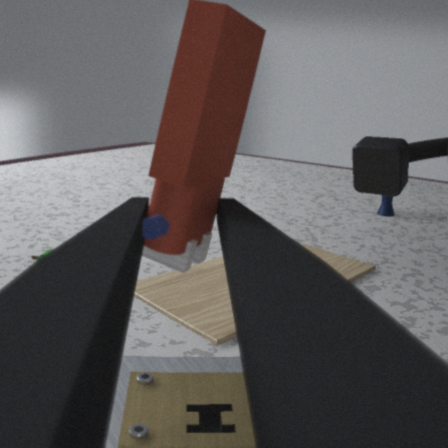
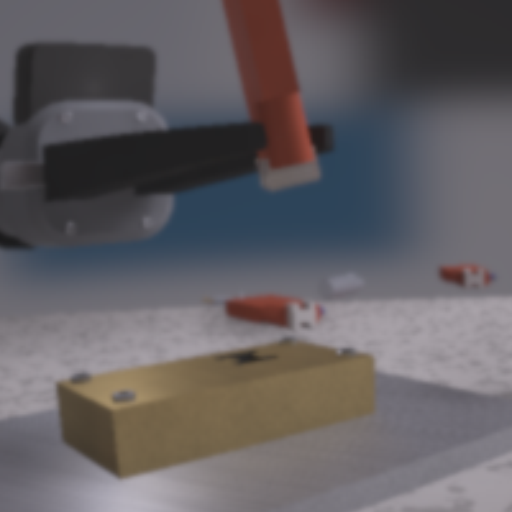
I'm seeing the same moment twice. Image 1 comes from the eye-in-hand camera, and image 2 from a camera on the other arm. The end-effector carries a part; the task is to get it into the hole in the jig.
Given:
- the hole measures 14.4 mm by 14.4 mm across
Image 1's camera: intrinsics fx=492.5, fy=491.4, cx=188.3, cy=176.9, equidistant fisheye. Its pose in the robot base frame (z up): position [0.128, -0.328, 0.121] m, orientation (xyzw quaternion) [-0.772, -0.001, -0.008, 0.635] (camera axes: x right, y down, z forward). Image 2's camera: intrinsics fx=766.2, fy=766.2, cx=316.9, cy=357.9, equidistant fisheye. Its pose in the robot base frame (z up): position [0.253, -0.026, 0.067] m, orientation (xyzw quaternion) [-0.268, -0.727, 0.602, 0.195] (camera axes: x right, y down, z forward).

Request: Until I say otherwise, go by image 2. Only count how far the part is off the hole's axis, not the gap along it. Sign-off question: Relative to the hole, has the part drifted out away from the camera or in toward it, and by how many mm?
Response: In toward the camera, 1.8 mm

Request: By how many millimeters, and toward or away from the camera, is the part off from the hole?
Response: 1.8 mm toward the camera.

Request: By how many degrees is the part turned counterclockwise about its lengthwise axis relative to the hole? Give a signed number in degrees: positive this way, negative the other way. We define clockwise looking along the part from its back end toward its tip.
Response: -26

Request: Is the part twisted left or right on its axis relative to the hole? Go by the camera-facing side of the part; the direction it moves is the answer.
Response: Left

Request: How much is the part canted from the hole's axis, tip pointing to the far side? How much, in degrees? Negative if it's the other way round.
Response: 7

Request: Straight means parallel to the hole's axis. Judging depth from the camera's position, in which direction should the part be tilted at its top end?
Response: Away from the camera's position

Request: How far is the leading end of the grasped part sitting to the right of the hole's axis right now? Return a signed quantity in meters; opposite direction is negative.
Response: 0.0152

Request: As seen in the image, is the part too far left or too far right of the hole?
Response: Too far right

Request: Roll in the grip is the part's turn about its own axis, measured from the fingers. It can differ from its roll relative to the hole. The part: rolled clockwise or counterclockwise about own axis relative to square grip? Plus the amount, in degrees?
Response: Clockwise, 26 deg

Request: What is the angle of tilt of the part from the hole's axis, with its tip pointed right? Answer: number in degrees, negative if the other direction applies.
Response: 11

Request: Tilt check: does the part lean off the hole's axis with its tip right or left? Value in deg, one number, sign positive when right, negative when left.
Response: 11
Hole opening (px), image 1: [210, 418]
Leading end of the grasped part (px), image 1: [172, 258]
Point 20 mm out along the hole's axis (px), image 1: [212, 364]
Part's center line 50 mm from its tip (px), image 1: [215, 81]
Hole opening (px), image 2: [245, 357]
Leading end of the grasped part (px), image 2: [291, 183]
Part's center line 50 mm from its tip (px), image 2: [250, 9]
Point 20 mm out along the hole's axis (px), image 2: [241, 288]
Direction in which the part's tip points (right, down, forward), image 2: [0.22, 0.92, 0.32]
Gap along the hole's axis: 0.0487 m
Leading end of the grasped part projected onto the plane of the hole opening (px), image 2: [298, 355]
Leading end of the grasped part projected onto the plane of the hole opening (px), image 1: [172, 398]
